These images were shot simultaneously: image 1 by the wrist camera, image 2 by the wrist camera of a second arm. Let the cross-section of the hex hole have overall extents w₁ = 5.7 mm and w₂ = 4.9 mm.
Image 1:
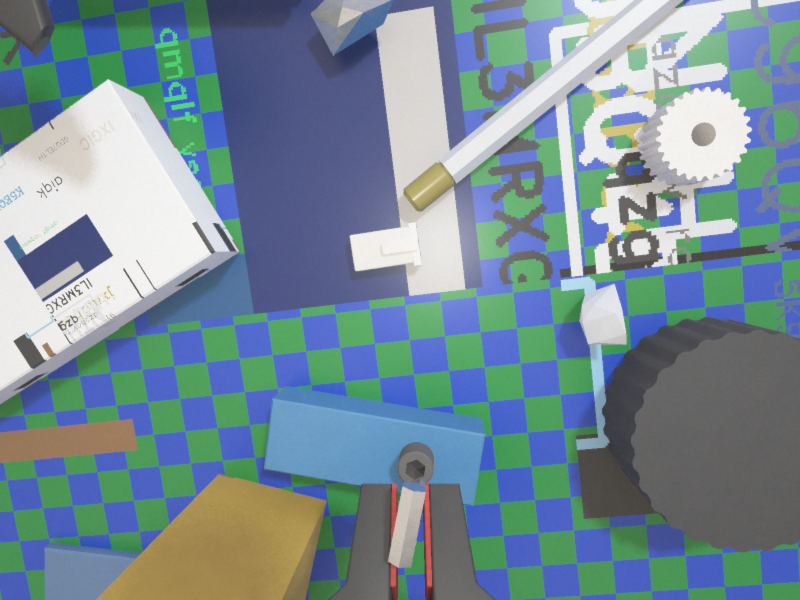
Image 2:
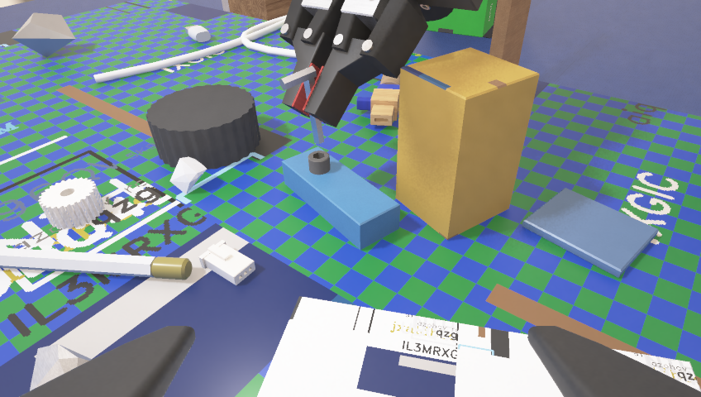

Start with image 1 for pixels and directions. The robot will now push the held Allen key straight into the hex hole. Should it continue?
Not yet. Swing the held Allen key's tail end 3 degrees right and 7 degrees farther from the camera, pivoting on its tip. Turn it 2 degrees counterclockwise, as seen from its tail end. Move the held Allen key 1 mm left and 2 mm closer to the camera. Then slide it straight in.
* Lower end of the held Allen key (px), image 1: (418, 488)
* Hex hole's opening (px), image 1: (415, 469)
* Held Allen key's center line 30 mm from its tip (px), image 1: (405, 540)
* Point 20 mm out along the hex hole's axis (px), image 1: (411, 508)
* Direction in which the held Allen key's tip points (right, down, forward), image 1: [0.13, 0.03, 0.99]
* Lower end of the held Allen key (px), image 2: (319, 141)
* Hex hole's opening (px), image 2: (318, 155)
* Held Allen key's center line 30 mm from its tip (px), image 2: (309, 81)
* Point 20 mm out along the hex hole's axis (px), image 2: (315, 115)
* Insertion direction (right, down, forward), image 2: [0.03, 0.80, 0.60]
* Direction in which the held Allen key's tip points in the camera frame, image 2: [0.09, 0.71, 0.70]
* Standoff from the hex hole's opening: 6 mm
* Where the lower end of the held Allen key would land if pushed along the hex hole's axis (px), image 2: (320, 153)
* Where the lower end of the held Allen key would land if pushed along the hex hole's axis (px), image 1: (419, 477)
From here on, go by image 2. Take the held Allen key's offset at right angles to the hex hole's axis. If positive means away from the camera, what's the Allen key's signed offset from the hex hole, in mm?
+2 mm
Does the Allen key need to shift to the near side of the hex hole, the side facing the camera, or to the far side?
near
